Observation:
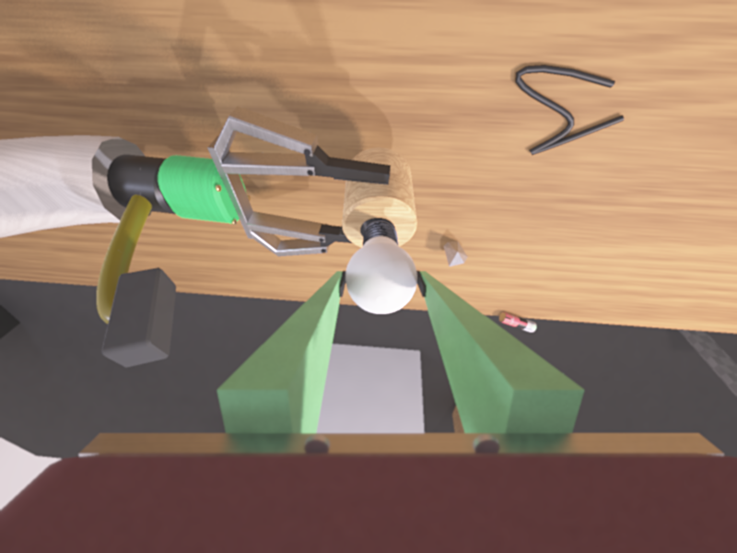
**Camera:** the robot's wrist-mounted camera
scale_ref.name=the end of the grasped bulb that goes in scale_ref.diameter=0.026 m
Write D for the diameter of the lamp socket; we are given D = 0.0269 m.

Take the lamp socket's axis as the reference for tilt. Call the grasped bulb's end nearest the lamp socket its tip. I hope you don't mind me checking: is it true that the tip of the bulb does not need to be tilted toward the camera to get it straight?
No
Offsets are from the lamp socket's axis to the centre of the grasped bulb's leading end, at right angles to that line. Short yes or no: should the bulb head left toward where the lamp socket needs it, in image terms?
Yes
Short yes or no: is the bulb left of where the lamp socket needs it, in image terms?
No
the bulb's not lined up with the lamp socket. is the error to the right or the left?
to the right
